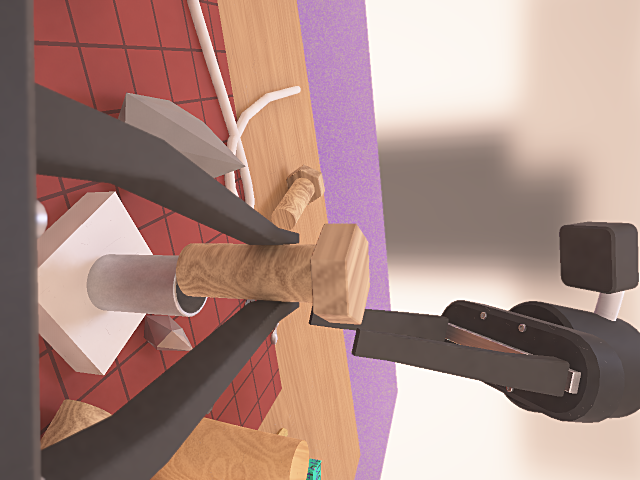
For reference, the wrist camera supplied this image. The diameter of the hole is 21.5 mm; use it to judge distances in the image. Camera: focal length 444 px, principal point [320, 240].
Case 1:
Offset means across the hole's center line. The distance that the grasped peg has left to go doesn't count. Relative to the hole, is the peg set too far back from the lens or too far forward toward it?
Too far forward toward the lens, 1.3 mm.
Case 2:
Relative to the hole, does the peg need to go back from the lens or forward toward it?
Back from the lens, 1.3 mm.
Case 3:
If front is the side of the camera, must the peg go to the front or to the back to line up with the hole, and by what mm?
To the back, 1.3 mm.
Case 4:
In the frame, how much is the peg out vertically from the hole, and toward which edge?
6.5 mm, toward the top edge
